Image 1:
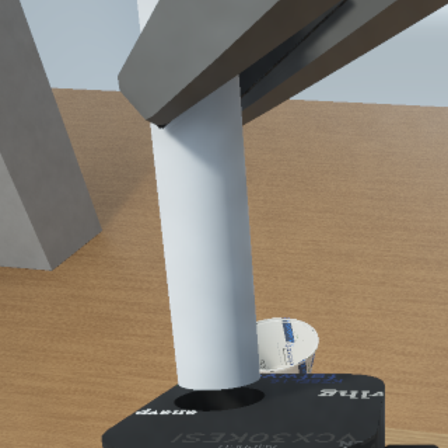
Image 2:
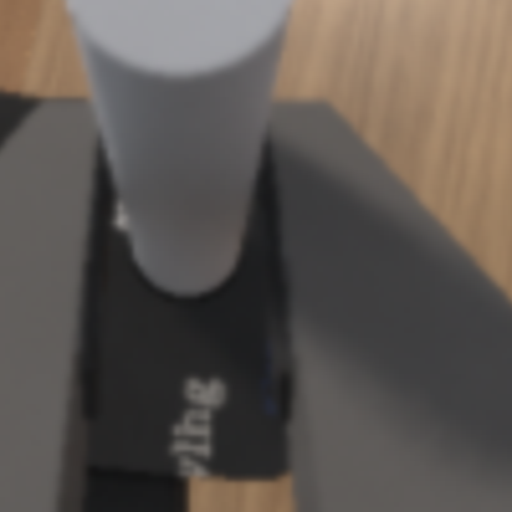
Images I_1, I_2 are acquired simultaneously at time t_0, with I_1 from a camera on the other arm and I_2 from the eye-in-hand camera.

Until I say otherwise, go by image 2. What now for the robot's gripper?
It's lined up and straight, so guide it straight in.
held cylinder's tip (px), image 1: [220, 379]
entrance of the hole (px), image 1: [220, 398]
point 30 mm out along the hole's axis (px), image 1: [204, 207]
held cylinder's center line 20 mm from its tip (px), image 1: [209, 253]
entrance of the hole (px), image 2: [185, 242]
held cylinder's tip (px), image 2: [186, 240]
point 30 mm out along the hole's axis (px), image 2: [185, 195]
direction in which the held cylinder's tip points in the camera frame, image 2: [0.09, 0.34, 0.94]
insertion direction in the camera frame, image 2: [0.09, 0.33, 0.94]
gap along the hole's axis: 3 mm
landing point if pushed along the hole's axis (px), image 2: [186, 244]
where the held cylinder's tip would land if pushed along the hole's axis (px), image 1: [221, 398]
